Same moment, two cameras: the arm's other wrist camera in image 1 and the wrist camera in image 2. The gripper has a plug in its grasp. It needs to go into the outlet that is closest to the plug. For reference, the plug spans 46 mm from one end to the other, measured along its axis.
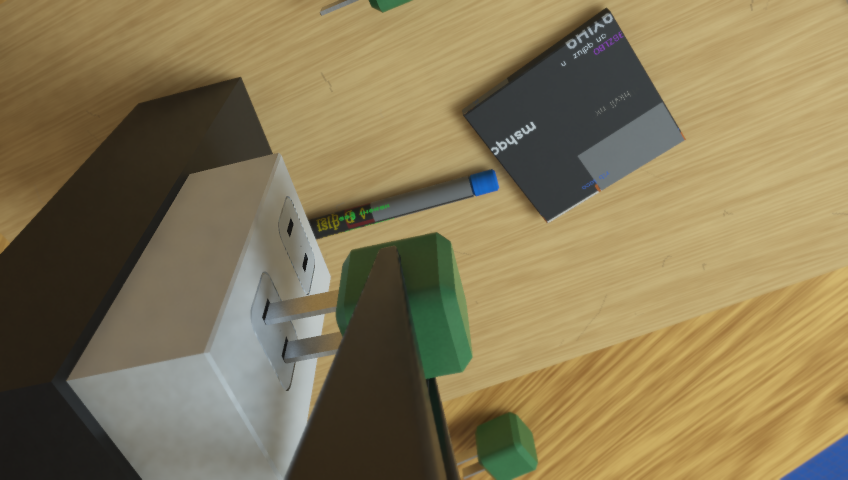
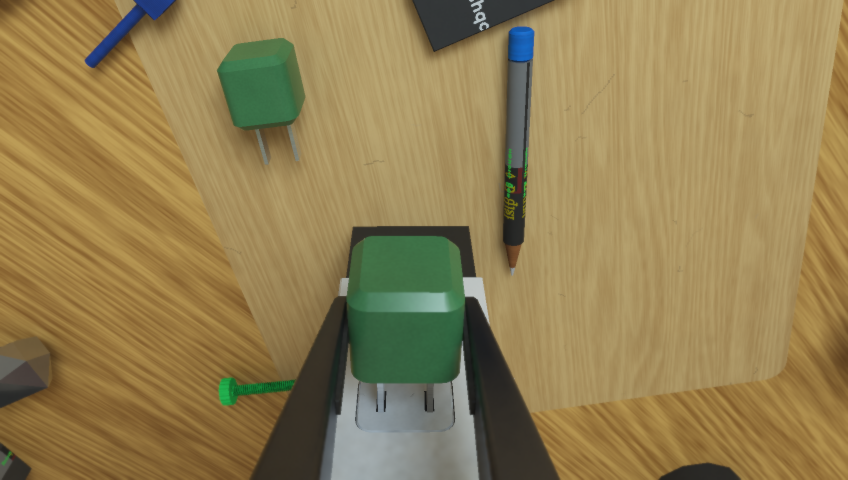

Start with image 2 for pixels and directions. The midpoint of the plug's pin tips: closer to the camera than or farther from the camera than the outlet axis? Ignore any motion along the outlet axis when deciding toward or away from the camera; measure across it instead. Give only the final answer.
Closer

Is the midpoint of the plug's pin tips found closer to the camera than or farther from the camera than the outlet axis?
Closer

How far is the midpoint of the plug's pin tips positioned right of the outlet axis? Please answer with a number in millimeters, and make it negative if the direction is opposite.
0

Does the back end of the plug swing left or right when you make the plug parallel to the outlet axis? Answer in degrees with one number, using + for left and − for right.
0.6

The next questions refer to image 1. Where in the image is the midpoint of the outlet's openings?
(276, 330)

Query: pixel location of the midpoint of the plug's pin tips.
(276, 334)

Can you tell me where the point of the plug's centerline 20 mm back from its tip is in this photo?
(355, 318)

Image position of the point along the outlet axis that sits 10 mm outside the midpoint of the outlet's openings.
(315, 322)

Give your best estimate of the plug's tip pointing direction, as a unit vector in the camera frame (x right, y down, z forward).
[-0.97, 0.20, 0.13]

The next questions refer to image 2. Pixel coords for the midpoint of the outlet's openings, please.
(405, 401)

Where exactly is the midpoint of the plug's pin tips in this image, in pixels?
(405, 404)

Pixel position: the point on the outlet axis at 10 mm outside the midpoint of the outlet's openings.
(404, 373)

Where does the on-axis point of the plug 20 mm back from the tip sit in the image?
(405, 347)

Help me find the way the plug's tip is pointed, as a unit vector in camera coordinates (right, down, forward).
[-0.01, 0.83, 0.55]

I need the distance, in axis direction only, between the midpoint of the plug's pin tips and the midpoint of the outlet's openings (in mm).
0

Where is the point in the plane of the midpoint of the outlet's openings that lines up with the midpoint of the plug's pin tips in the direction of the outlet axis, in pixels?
(405, 404)

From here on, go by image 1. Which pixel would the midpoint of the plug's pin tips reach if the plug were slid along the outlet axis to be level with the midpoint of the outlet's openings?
(275, 334)
